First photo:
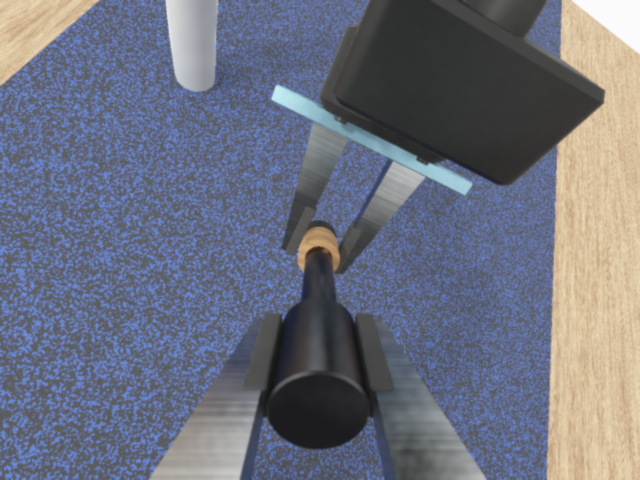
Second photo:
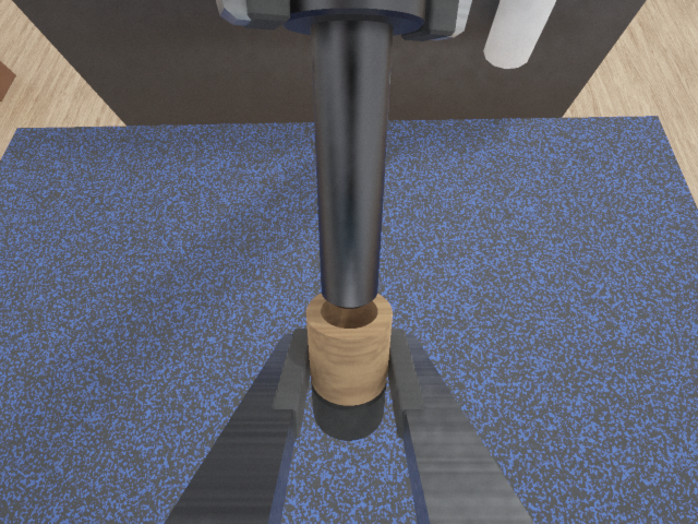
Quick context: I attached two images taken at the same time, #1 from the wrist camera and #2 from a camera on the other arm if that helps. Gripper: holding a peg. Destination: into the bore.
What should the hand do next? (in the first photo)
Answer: It's lined up and straight, so slide it straight in.
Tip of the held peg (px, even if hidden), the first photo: (318, 262)
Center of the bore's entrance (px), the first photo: (318, 259)
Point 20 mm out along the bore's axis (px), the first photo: (318, 279)
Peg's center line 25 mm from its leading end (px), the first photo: (318, 290)
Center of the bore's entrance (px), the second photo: (349, 310)
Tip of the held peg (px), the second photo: (349, 297)
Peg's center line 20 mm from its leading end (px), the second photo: (350, 207)
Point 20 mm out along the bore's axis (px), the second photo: (350, 224)
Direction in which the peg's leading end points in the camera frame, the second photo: [-0.01, 0.88, 0.47]
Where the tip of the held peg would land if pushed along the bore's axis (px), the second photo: (349, 309)
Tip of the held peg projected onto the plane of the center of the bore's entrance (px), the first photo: (318, 259)

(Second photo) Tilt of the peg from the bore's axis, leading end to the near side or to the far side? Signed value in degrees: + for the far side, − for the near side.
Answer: 0
